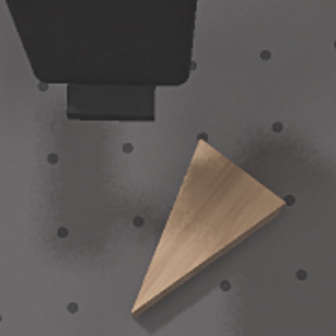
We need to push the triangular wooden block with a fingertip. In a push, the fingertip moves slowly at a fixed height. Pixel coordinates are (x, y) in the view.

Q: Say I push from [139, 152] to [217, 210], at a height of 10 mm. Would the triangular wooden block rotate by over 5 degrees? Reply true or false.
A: true
